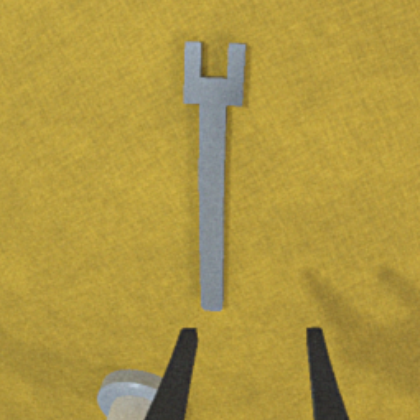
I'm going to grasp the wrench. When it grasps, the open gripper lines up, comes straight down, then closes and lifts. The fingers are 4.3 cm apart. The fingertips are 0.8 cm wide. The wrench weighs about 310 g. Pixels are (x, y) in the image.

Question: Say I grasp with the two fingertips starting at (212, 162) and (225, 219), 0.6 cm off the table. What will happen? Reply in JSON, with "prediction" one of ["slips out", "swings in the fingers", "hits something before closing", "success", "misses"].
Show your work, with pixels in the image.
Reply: Way in: a finger hits the wrench at (223, 227).
Answer: {"prediction": "hits something before closing"}
